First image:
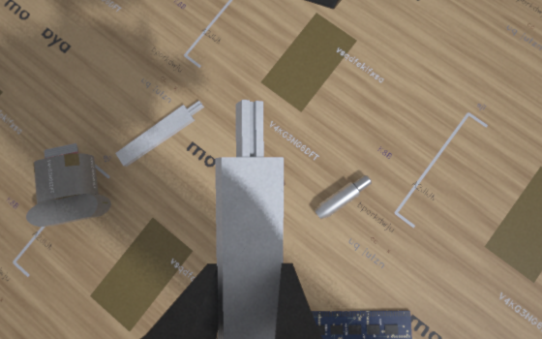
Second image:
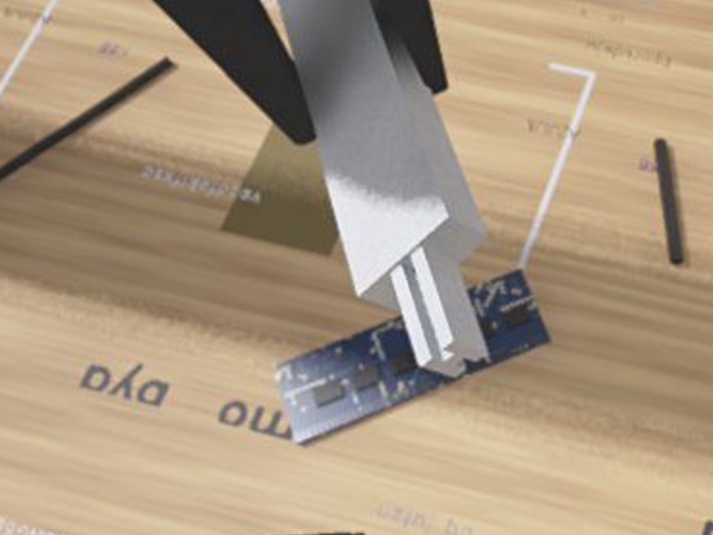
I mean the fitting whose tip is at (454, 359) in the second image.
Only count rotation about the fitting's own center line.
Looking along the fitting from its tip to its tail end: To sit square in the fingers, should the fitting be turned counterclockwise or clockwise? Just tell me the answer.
clockwise
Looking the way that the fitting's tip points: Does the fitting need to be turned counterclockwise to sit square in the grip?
yes
